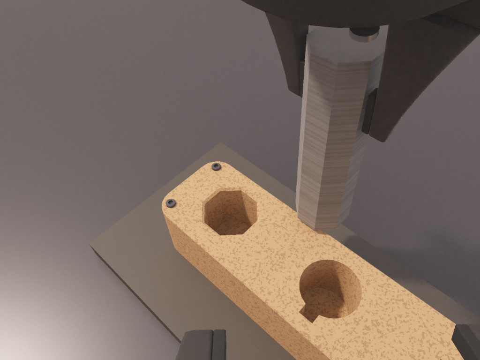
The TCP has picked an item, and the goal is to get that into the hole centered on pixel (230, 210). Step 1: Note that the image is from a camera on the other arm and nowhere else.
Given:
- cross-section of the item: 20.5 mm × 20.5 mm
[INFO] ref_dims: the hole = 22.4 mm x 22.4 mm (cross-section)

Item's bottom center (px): (321, 208)
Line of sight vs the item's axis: 37°
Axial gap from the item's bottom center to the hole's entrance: 2.3 mm
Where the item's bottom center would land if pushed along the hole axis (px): (320, 211)

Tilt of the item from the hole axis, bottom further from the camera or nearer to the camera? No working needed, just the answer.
Nearer

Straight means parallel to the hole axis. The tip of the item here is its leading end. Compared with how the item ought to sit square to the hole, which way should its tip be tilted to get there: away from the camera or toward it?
Away from the camera

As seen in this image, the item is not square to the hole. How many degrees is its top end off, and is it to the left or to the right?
2 degrees, to the left
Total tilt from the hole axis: 3°
